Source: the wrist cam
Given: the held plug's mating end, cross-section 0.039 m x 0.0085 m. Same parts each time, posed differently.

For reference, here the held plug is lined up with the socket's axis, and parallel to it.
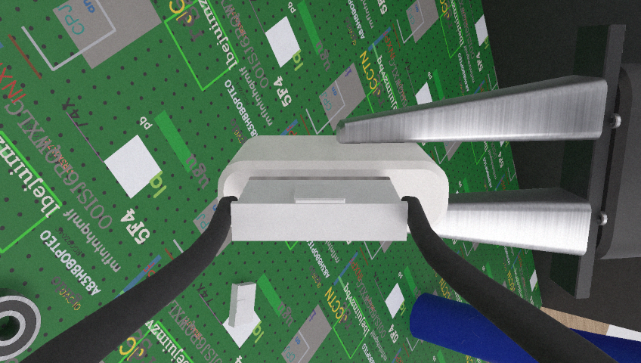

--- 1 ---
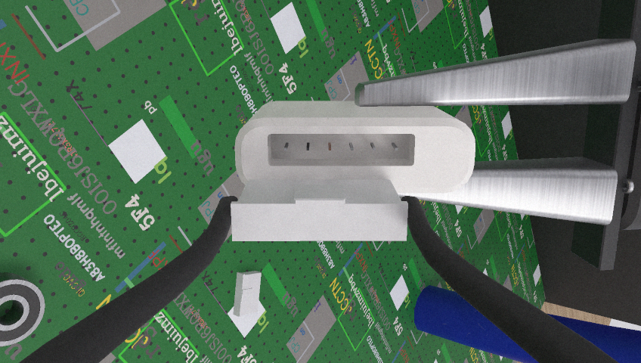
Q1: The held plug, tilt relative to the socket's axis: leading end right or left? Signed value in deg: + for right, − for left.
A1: 0
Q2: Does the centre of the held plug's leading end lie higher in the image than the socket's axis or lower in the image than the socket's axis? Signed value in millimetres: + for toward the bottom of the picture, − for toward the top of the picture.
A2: 12
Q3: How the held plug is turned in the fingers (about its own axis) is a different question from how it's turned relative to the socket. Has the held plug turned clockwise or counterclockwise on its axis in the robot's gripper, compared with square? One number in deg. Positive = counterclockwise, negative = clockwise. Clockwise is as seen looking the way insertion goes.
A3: 0
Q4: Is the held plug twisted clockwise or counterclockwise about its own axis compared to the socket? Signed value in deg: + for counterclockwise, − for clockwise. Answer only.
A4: 0
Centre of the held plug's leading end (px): (319, 194)

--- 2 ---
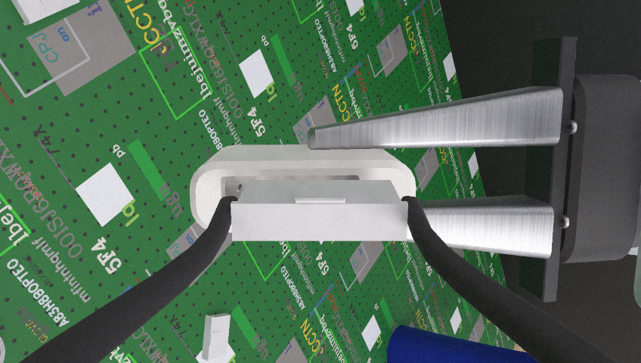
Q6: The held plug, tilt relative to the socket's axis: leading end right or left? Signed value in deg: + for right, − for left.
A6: 3
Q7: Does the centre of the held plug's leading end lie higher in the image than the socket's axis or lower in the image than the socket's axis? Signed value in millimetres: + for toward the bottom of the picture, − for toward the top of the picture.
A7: 0
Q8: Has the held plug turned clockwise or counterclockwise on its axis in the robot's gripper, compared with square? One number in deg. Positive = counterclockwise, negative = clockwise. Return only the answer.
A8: 0
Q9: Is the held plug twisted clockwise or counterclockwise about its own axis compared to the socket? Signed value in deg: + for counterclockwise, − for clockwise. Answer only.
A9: 0
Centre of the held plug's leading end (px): (319, 194)

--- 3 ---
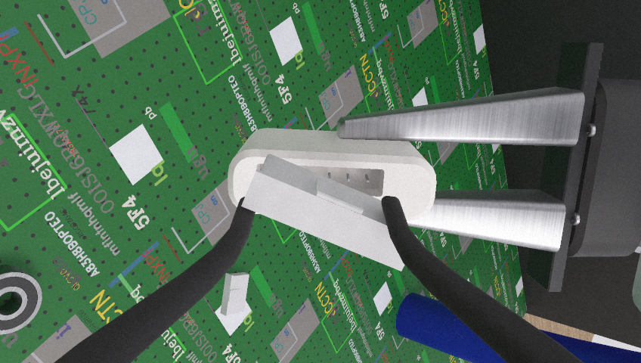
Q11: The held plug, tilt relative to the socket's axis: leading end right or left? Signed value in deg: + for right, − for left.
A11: 0
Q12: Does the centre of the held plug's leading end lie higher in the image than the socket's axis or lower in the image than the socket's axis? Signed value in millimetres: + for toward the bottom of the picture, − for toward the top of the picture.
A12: -1
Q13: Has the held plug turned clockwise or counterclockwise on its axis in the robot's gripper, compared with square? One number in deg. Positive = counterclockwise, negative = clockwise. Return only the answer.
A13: -23
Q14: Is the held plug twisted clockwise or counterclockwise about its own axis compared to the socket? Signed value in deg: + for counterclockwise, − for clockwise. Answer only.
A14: -21
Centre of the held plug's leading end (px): (328, 194)

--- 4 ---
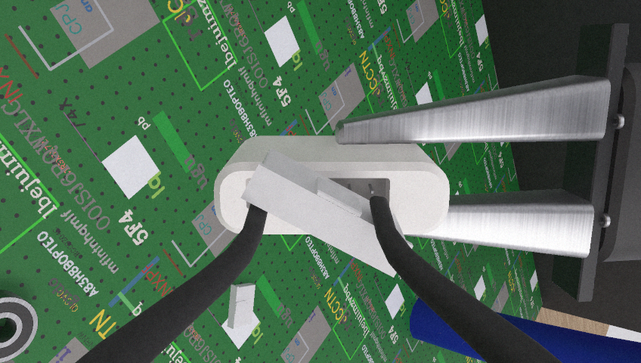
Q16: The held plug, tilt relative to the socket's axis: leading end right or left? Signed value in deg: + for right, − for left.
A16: 0
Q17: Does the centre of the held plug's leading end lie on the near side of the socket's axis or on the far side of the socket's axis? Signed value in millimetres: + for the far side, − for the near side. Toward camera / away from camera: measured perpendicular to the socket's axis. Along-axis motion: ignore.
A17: 0
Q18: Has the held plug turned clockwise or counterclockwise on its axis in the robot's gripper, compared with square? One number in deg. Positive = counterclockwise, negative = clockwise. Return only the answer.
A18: -29
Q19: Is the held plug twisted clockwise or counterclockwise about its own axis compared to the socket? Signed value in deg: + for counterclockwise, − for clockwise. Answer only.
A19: -29
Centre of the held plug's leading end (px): (326, 194)

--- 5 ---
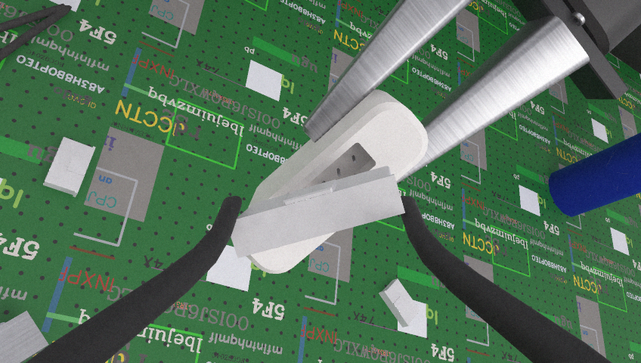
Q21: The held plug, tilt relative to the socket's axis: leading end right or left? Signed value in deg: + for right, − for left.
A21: 6
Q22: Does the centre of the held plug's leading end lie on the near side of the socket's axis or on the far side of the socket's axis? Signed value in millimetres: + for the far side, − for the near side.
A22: -2
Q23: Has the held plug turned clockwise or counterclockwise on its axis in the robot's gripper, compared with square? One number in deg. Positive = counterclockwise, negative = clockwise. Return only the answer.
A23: 17
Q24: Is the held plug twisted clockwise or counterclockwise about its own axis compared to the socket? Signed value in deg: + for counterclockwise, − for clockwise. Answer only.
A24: -25
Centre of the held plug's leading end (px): (323, 199)

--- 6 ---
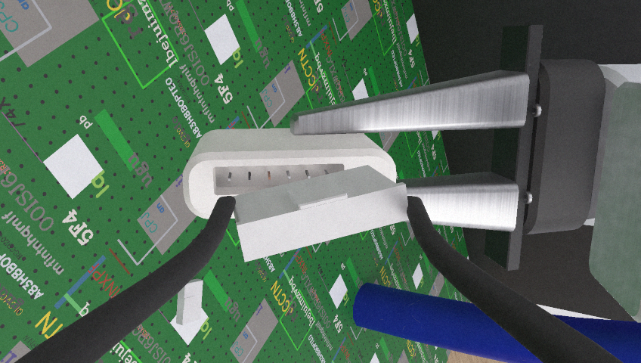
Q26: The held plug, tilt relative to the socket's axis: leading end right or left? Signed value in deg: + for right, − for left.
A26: -8
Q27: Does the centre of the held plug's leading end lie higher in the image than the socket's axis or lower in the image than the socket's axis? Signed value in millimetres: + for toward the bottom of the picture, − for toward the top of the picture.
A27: 0
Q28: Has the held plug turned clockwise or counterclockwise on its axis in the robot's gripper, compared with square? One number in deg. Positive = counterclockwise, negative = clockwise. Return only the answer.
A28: 10
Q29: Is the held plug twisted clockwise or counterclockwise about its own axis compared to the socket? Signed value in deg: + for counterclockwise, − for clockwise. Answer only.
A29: 10
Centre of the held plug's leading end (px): (304, 194)

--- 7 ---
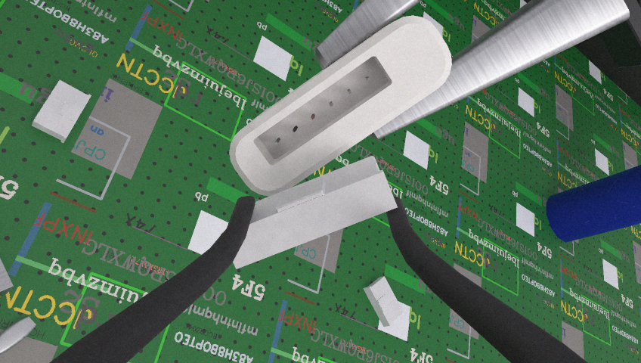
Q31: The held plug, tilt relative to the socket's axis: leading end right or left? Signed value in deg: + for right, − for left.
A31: 1
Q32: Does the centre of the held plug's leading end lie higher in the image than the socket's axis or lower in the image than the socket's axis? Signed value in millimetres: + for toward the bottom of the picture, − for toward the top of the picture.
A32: 23
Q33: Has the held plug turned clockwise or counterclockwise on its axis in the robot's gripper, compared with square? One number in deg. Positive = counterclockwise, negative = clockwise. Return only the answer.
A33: 22
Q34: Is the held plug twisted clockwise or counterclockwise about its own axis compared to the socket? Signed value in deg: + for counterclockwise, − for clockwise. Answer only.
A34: -12
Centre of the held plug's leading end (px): (312, 195)
